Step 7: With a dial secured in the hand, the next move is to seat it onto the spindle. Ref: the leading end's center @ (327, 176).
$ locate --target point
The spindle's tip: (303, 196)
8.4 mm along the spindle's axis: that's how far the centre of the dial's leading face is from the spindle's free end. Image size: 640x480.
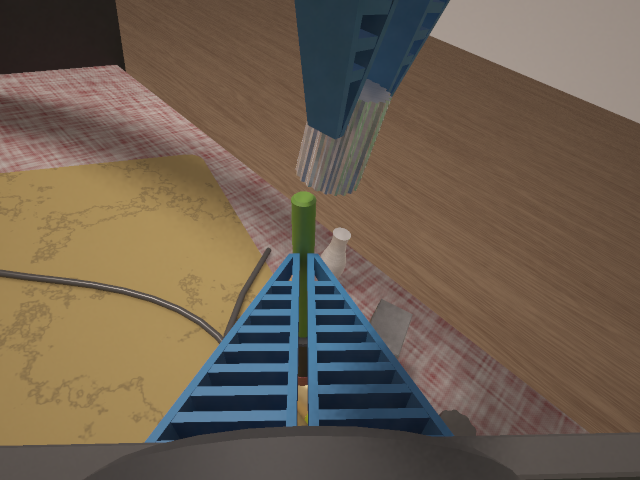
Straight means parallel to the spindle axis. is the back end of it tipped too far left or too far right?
right
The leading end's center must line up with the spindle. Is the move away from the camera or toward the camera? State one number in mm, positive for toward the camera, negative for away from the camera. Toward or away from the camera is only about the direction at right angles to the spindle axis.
-3.6
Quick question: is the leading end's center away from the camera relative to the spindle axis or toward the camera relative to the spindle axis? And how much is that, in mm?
Toward, 3.6 mm
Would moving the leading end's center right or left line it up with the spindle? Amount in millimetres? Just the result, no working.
Left, 5.4 mm
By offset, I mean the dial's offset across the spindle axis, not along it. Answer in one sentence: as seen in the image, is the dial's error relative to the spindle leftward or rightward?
Its error is rightward.
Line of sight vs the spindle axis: 54°
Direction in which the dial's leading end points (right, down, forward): [-0.24, 0.73, 0.64]
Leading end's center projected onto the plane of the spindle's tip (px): (325, 206)
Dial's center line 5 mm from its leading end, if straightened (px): (328, 156)
